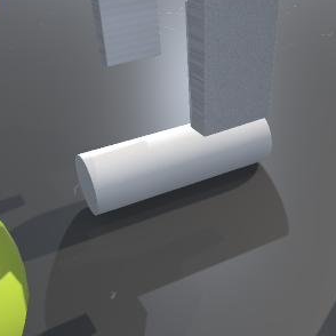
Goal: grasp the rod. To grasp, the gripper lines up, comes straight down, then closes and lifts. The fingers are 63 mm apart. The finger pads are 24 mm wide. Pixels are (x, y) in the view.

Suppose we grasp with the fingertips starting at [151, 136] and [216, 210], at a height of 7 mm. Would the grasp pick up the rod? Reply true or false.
true
